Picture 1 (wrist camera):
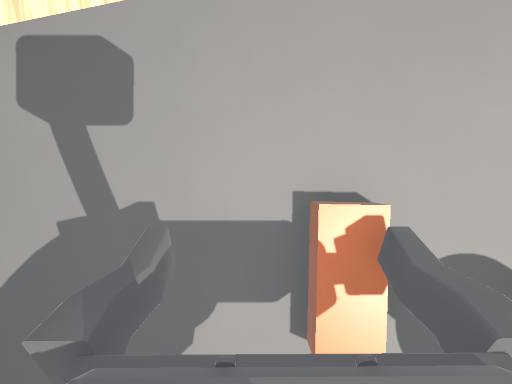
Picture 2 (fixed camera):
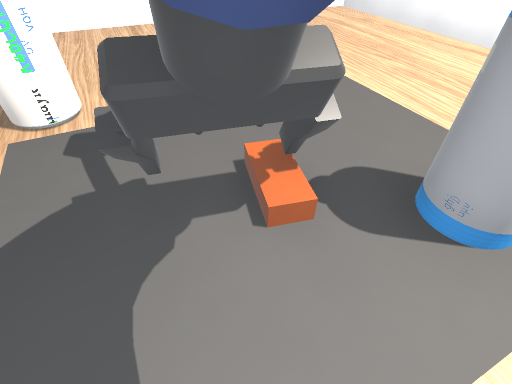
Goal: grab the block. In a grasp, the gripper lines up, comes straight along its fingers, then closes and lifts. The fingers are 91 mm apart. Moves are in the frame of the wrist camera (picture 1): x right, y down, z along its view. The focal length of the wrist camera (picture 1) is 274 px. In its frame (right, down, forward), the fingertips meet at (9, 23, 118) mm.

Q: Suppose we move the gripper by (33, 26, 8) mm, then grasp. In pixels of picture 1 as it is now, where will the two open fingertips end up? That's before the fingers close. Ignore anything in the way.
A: (249, 299) and (446, 298)

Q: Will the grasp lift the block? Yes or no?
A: Yes

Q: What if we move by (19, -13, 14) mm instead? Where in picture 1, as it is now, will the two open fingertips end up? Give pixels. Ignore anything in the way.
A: (221, 212) and (408, 211)

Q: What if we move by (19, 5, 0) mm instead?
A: (216, 257) and (426, 256)
